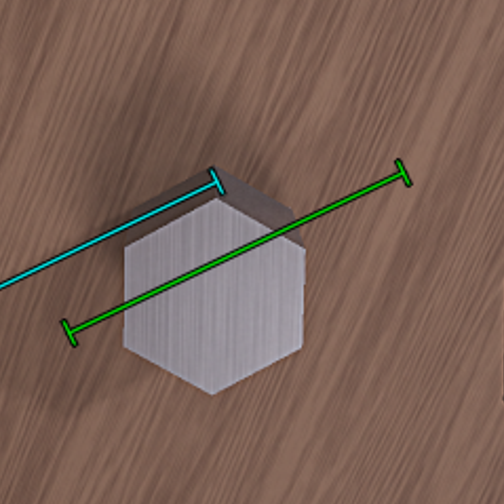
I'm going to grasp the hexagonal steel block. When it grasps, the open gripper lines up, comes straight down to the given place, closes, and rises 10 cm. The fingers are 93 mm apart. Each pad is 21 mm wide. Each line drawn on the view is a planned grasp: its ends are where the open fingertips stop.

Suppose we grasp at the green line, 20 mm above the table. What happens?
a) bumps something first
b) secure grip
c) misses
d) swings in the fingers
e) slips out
b
